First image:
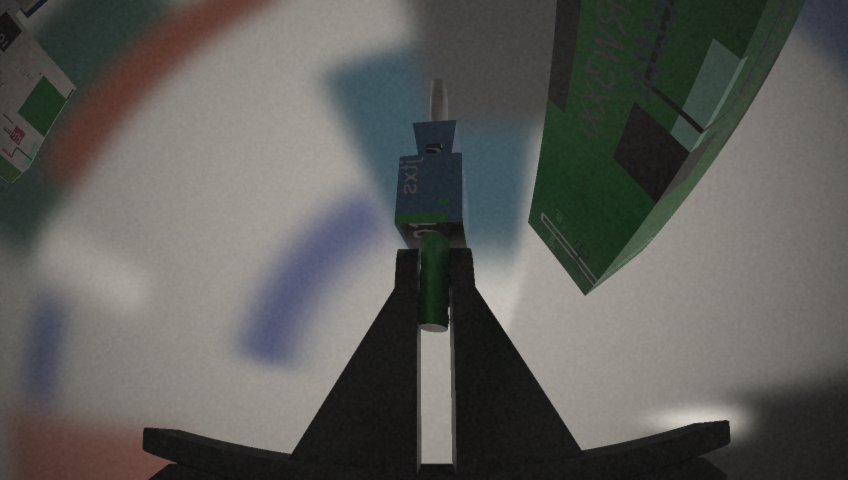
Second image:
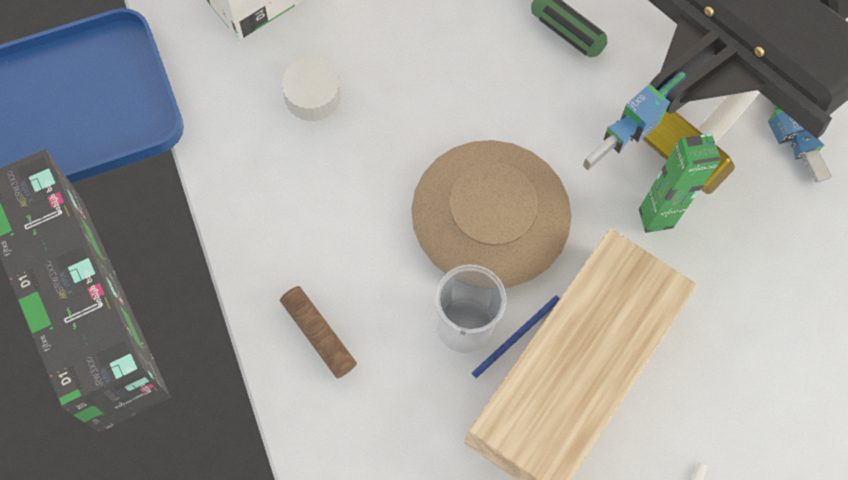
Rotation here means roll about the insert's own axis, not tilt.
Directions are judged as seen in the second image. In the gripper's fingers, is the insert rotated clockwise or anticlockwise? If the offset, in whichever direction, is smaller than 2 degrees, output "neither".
Clockwise
